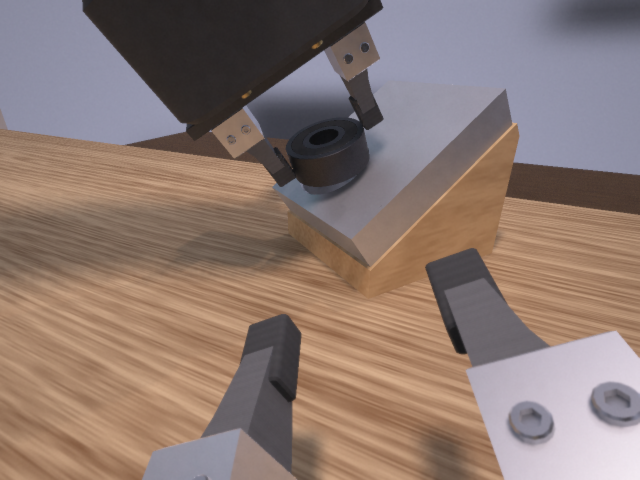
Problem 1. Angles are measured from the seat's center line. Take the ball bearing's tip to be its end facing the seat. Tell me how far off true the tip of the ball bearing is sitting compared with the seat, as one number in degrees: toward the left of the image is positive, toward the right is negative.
14°

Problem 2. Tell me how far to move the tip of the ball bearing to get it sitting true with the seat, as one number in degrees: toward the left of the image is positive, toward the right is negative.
-14°

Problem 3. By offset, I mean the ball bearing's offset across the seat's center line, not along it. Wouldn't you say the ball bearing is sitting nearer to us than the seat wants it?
Yes
